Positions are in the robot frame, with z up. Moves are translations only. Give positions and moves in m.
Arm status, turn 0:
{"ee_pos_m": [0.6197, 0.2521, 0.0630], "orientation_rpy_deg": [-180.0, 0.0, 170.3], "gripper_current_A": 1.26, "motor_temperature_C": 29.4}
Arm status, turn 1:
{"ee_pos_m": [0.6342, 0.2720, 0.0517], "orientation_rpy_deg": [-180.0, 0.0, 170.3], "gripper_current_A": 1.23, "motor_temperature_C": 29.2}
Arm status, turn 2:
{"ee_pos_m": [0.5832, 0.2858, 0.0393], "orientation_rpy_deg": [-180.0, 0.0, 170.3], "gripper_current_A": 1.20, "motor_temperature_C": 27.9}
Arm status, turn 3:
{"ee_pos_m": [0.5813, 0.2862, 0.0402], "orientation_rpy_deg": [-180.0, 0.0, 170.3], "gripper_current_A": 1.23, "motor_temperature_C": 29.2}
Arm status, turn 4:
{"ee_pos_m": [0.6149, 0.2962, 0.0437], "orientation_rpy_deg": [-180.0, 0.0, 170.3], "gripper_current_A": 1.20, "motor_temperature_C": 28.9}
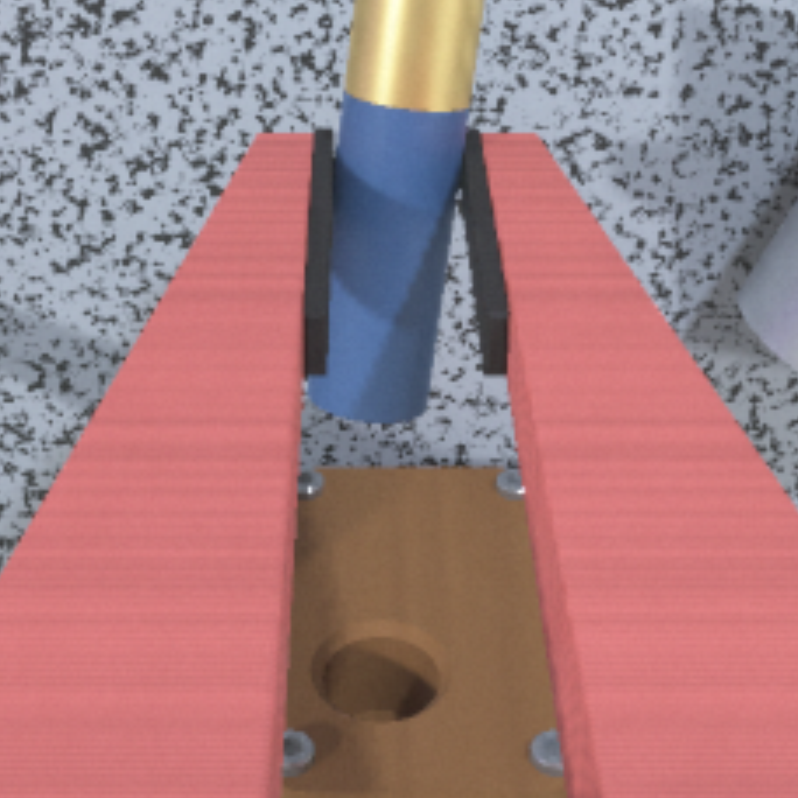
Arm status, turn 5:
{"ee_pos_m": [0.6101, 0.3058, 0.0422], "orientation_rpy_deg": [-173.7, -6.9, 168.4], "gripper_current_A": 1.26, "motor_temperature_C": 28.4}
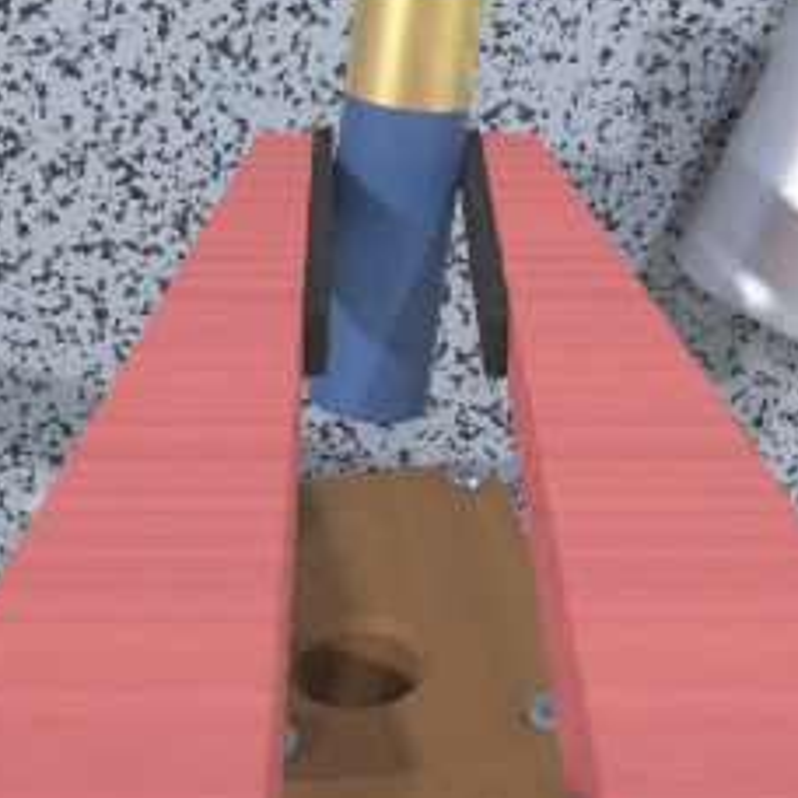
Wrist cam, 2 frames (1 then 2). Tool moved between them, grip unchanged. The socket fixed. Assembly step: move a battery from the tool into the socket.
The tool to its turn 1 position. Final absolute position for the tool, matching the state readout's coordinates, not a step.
[0.6342, 0.2720, 0.0517]
